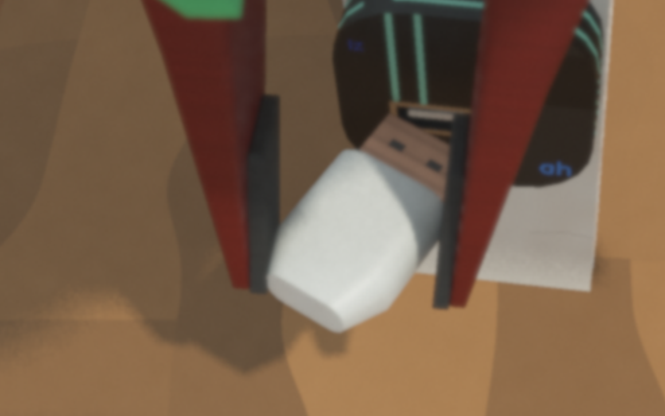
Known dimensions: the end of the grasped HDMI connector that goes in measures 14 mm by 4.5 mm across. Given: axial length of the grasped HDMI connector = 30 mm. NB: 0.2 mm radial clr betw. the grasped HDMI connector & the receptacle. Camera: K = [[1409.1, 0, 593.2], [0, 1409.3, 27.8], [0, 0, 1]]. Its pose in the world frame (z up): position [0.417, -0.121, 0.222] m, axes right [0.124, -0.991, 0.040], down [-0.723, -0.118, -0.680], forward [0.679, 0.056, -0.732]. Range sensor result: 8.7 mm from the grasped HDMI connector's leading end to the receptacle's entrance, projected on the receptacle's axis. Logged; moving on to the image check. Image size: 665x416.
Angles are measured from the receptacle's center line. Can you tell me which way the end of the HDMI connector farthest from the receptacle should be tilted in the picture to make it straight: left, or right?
Right
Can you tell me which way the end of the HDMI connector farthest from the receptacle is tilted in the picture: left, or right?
Left
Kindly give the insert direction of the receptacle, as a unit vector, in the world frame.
[1.00, 0.02, 0.00]
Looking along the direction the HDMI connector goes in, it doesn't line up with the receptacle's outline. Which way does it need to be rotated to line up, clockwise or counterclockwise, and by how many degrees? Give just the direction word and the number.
counterclockwise 5.7
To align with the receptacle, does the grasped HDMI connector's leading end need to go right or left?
Right
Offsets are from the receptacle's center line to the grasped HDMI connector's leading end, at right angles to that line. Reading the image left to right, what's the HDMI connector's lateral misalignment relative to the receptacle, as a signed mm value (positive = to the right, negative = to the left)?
-1.1 mm
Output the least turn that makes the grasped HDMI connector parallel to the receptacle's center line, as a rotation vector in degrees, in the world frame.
[0, 1, 23]
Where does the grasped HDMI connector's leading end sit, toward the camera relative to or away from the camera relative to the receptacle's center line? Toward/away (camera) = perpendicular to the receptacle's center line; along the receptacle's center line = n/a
Toward
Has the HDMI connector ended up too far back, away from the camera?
No
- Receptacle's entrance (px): (444, 120)
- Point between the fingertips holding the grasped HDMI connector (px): (354, 270)
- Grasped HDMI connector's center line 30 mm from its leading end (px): (304, 303)
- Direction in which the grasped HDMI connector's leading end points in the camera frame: [0.48, -0.64, 0.60]
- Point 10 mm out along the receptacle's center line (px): (432, 174)
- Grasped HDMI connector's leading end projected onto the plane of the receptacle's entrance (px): (442, 97)
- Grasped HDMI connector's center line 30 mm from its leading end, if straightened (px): (389, 327)
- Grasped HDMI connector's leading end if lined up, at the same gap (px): (434, 167)
